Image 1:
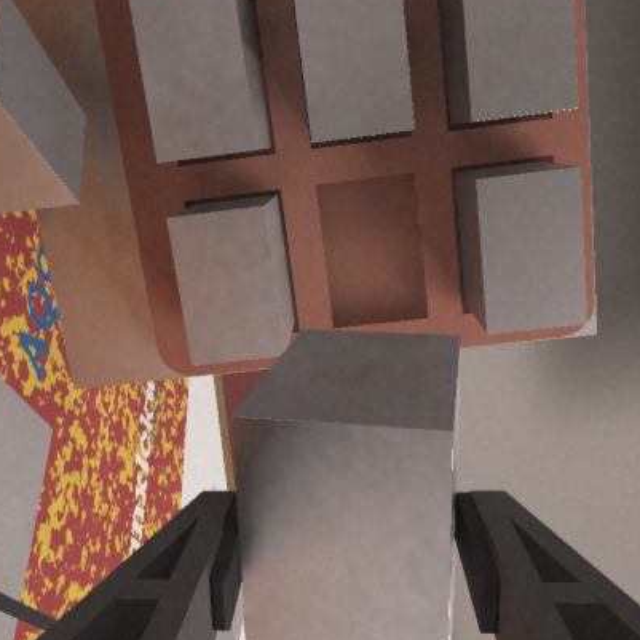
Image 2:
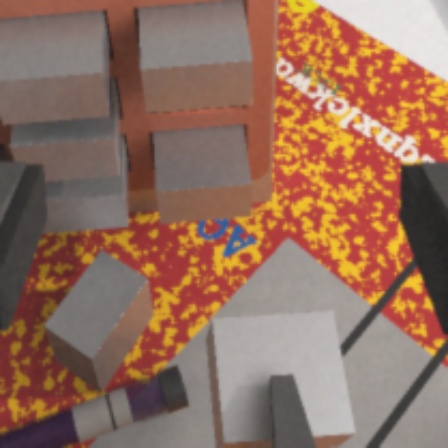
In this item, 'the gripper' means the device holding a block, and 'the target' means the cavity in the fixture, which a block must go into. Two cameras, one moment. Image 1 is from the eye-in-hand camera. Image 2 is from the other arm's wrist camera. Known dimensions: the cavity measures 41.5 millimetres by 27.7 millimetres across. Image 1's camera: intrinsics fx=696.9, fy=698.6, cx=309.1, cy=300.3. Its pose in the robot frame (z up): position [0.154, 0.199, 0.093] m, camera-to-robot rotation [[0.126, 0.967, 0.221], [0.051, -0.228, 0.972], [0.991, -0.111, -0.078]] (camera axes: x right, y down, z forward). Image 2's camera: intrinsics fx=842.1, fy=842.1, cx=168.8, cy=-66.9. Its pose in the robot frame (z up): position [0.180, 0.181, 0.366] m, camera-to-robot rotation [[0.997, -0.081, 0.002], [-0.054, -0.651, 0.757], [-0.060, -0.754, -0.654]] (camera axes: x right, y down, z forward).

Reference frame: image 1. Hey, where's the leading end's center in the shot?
(380, 446)
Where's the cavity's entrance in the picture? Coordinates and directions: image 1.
(372, 252)
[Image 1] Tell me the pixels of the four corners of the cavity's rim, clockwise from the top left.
(315, 184), (415, 172), (428, 318), (332, 328)
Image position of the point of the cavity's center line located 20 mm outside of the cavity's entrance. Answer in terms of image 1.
(375, 265)
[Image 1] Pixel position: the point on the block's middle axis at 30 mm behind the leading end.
(347, 560)
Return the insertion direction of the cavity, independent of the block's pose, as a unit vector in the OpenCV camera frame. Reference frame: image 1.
[0.05, -0.23, 0.97]
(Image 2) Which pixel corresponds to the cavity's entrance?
(196, 92)
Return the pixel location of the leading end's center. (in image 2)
(267, 325)
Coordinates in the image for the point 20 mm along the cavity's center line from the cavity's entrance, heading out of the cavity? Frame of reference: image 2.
(200, 134)
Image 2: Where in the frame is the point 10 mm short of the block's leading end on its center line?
(272, 359)
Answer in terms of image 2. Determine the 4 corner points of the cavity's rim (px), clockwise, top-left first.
(141, 74), (247, 65), (247, 109), (147, 117)
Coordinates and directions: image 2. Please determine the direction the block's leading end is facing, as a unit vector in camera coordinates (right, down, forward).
[-0.07, -0.78, 0.63]
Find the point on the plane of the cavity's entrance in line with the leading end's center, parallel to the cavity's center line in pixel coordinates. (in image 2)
(235, 95)
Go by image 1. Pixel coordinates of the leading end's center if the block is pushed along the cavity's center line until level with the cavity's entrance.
(364, 307)
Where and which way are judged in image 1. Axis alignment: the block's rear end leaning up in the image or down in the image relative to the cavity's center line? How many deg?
down, 1.7°
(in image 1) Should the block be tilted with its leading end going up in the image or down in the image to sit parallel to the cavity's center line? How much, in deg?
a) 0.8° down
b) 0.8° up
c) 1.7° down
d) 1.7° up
c
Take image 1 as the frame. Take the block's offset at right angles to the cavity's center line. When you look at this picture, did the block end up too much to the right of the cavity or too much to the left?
left
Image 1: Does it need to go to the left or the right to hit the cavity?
right
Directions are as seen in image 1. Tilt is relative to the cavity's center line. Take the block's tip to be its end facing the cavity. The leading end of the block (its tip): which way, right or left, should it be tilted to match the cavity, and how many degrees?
Left, 10.2°
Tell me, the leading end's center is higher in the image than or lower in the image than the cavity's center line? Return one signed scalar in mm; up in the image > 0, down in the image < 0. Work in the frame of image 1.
-16.0
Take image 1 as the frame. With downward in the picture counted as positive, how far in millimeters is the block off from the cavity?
+16.0 mm
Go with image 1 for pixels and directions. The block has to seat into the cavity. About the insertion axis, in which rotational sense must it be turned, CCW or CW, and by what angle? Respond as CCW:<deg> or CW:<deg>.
CCW:5.6
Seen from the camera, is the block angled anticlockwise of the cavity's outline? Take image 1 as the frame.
No
